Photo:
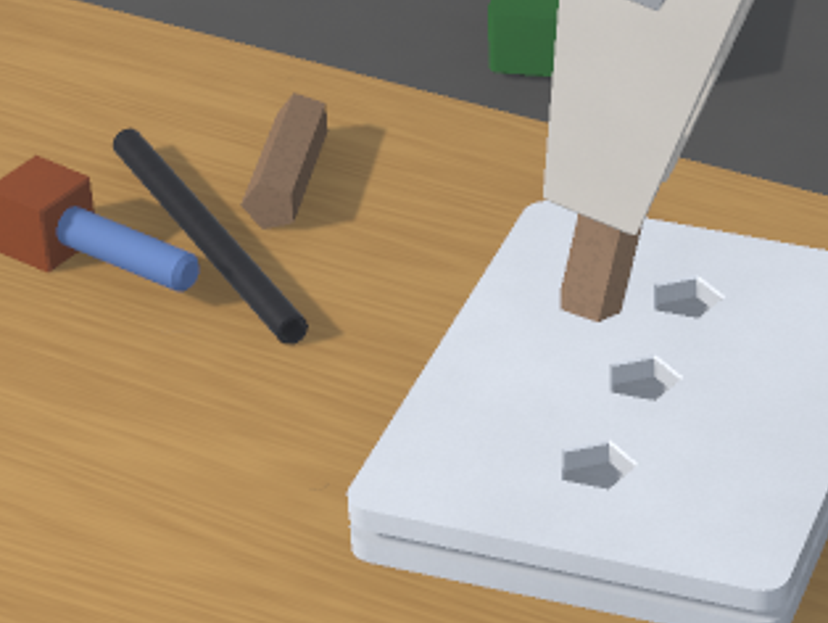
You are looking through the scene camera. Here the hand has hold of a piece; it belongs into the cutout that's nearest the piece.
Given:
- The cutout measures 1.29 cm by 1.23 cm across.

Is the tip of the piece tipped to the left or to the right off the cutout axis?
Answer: Left
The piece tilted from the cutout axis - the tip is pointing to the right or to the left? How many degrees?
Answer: Left, 13°
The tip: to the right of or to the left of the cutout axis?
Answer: Left
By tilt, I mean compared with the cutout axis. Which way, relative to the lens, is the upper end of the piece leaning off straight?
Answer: Away from the lens
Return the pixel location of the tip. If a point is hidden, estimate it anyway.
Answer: (587, 306)
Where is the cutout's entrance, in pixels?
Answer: (596, 464)
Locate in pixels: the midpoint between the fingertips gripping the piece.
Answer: (608, 187)
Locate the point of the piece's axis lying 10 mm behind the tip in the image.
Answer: (600, 253)
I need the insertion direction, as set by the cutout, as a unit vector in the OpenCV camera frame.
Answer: [-0.01, 0.78, 0.63]
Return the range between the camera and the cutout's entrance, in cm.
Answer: 53.3 cm
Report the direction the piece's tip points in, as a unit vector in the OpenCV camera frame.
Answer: [-0.23, 0.86, 0.46]
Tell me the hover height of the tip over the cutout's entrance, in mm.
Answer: 33.6 mm
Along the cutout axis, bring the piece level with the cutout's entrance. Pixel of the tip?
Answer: (590, 462)
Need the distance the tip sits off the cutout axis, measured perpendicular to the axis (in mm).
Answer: 1.2 mm
